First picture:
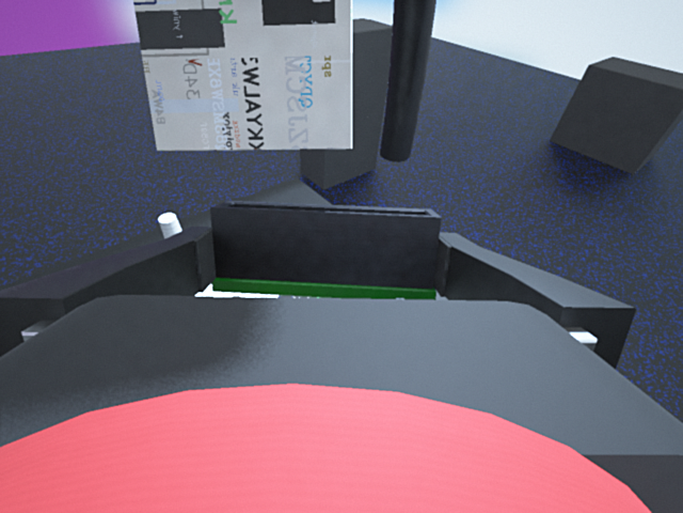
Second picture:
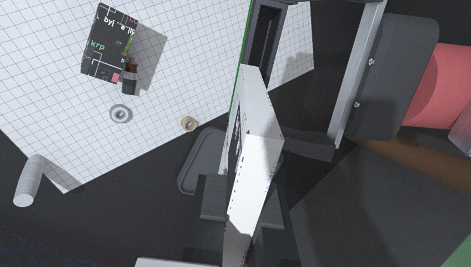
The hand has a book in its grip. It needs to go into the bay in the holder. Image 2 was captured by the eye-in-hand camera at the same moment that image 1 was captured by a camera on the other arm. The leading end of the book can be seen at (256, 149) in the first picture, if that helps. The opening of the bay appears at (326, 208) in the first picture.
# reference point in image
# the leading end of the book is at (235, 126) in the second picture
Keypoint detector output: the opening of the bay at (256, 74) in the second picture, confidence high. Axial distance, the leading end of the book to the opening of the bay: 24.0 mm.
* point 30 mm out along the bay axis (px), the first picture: (327, 137)
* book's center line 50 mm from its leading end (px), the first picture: (246, 22)
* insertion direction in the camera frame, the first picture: [-0.03, 0.96, 0.29]
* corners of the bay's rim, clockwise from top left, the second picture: (261, 5), (281, 9), (251, 130), (235, 127)
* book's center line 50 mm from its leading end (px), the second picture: (236, 170)
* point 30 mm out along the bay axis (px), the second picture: (260, 85)
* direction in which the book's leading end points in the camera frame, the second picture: [0.00, -0.48, 0.88]
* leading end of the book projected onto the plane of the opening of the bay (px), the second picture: (235, 114)
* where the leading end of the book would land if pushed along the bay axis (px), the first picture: (258, 202)
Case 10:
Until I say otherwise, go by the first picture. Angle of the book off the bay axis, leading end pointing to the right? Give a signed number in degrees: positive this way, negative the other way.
2
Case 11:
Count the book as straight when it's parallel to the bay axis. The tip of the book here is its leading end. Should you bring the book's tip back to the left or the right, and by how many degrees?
The left, 2°
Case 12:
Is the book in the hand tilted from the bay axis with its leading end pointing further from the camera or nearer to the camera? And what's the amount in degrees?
nearer, 1 deg
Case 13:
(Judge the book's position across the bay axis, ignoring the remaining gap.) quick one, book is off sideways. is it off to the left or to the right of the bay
to the left
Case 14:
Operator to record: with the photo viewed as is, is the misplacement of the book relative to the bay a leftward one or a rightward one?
Leftward
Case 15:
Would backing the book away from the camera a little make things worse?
Yes
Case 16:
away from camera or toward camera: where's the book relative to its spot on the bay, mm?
away from camera, 15 mm
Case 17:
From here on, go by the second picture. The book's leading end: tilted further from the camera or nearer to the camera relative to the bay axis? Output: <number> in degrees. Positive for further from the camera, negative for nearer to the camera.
-2
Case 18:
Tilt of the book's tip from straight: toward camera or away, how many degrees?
Toward, 2°
